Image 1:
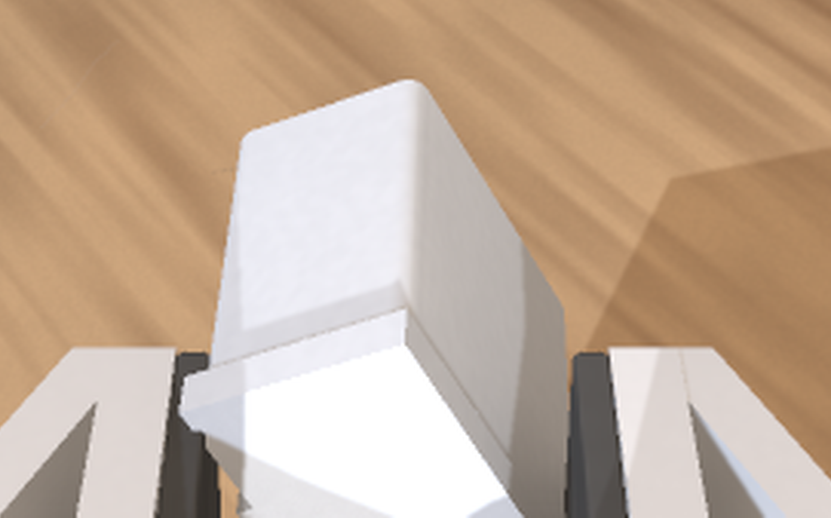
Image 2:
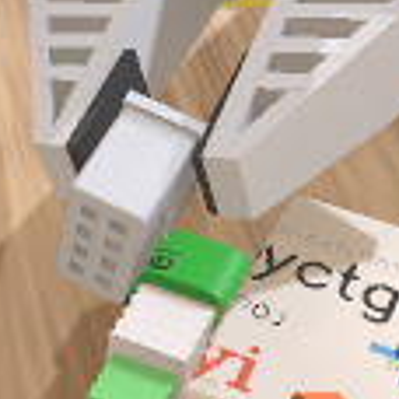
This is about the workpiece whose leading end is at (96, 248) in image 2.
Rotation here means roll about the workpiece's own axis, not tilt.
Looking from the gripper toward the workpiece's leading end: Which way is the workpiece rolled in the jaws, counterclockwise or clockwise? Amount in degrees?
counterclockwise, 26 degrees
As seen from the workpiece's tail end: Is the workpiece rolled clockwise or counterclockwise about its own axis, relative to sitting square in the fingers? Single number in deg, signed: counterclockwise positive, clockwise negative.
26
